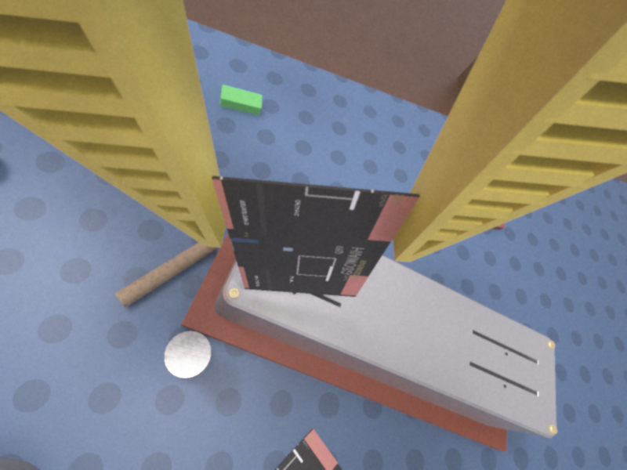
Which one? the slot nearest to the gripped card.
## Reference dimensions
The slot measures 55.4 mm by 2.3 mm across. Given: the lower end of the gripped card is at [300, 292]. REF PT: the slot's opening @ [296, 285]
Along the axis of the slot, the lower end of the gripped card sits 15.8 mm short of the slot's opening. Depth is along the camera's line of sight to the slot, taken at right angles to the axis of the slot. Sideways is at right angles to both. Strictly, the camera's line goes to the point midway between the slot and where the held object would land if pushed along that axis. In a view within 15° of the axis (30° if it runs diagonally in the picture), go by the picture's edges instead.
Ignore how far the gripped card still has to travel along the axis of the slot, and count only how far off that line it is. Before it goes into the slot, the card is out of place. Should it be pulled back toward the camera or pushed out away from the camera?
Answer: Pushed out
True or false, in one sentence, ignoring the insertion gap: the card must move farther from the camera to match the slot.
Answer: True, it must move farther from the camera.
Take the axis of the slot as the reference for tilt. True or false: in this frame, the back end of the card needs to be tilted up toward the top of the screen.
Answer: False
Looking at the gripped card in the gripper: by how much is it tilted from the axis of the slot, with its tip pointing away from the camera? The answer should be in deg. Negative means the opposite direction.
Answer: 9
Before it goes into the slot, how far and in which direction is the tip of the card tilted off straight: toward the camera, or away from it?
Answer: 9° away from the camera
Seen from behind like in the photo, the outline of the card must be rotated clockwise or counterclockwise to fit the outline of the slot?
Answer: clockwise
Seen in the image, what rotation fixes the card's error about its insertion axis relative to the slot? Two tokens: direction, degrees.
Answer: clockwise 15
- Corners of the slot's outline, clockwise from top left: [250, 262], [341, 303], [340, 307], [249, 266]
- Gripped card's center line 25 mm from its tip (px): [303, 273]
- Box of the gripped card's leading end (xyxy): [247, 287, 352, 296]
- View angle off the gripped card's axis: 19 deg
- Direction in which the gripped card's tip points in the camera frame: [-0.08, 0.47, 0.88]
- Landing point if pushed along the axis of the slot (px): [291, 298]
